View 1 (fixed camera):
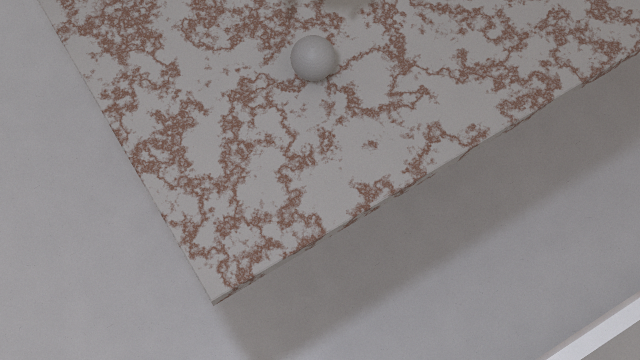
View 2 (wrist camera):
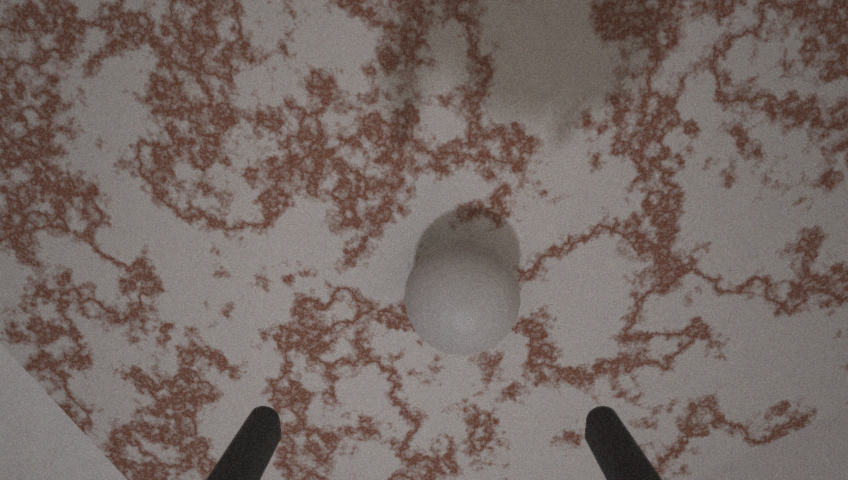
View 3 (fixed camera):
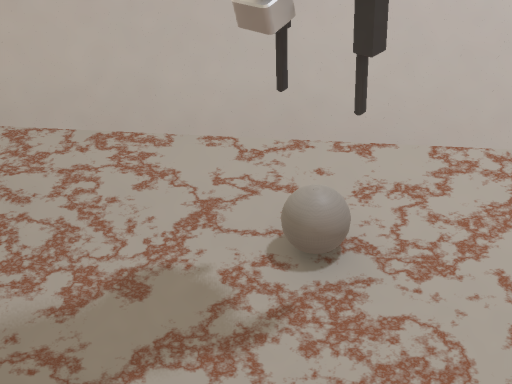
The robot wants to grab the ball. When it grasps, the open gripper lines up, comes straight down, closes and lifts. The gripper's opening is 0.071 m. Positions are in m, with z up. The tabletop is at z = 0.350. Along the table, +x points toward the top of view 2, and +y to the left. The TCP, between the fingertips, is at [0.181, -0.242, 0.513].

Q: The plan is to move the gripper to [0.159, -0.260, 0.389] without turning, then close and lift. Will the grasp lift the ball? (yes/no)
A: yes

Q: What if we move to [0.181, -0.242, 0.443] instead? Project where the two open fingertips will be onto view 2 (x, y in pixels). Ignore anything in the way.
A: [344, 306] and [518, 305]

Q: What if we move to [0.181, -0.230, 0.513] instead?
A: [233, 421] and [531, 421]

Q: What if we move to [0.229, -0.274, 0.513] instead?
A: [414, 225] and [757, 223]

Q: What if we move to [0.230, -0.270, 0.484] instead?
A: [406, 200] and [664, 198]

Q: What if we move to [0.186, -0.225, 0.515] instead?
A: [204, 409] and [511, 409]

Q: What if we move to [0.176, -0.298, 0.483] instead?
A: [497, 372] and [726, 371]

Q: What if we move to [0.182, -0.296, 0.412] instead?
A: [469, 279] and [618, 278]
